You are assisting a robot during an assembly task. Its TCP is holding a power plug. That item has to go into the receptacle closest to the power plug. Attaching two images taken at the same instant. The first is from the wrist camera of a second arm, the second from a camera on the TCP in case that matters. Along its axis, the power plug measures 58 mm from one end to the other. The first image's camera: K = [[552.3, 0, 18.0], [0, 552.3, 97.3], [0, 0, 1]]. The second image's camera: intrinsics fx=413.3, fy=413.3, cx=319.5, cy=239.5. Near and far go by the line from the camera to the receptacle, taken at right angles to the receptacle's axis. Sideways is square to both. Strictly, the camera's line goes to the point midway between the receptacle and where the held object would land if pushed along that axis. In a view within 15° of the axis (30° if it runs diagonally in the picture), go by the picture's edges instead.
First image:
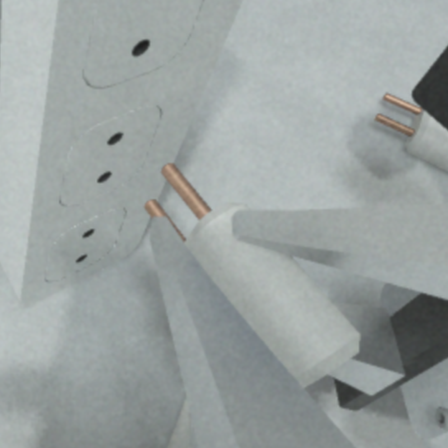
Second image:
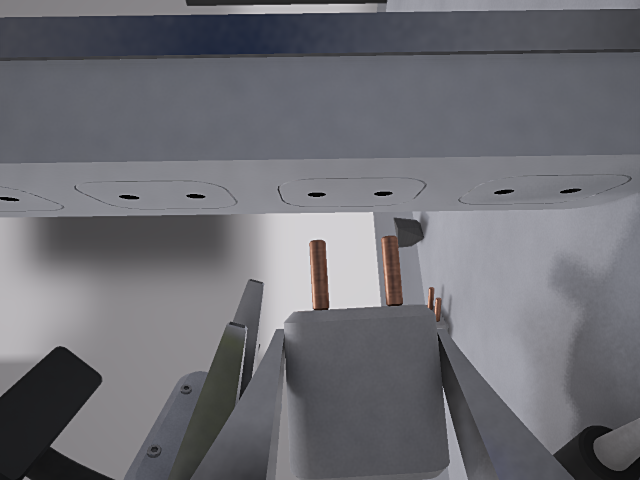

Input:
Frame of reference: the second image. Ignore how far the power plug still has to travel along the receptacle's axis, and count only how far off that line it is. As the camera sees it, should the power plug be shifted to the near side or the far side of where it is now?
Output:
the far side

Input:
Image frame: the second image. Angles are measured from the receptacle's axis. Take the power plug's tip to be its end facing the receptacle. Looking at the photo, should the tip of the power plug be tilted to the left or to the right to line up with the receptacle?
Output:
To the right.

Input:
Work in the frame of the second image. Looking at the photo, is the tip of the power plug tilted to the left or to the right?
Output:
To the left.
